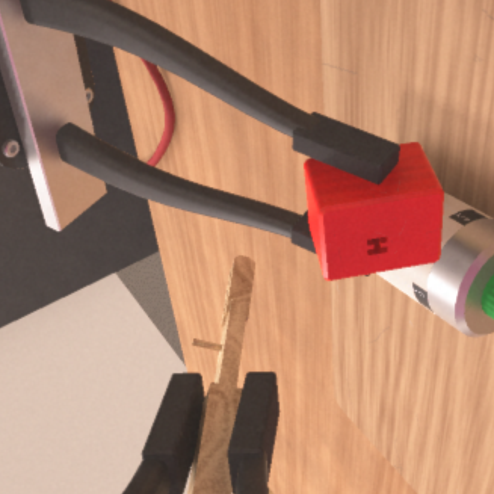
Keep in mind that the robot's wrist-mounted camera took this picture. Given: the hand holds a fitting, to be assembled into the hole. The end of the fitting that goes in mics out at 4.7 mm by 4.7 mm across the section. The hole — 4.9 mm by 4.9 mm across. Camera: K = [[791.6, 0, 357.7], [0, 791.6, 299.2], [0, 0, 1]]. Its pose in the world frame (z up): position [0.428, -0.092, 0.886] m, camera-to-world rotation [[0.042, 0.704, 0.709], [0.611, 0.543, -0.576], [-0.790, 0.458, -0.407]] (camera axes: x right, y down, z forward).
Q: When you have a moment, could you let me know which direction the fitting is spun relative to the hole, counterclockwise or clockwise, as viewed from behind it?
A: Clockwise

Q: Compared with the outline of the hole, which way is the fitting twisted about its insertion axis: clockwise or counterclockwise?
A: It's twisted clockwise.
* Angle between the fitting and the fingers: 18 degrees

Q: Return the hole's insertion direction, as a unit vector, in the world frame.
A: [0.00, -0.90, -0.43]
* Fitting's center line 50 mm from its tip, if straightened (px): (276, 444)

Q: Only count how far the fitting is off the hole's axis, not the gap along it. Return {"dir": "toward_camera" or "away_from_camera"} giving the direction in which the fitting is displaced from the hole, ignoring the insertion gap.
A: {"dir": "toward_camera"}

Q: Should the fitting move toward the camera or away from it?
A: away
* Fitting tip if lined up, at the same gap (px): (381, 255)
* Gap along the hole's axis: 3.5 mm
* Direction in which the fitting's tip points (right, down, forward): [0.00, -0.72, 0.69]
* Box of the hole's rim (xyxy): [367, 236, 387, 255]

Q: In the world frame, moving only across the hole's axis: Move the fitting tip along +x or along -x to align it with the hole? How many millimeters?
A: +x, 6.3 mm

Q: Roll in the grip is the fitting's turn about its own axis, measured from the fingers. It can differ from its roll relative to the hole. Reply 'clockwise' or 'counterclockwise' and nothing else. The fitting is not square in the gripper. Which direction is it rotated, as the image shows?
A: clockwise

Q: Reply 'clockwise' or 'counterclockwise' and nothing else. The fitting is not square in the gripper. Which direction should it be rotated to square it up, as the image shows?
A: counterclockwise
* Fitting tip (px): (243, 259)

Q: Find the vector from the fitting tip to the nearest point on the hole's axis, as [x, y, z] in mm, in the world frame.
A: [6.3, 13.2, -27.9]

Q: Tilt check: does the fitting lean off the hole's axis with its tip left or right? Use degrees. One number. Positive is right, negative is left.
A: +13
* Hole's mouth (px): (377, 246)

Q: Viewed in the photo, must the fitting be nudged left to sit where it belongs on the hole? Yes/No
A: No
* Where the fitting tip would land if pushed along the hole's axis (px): (242, 248)
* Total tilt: 13 degrees
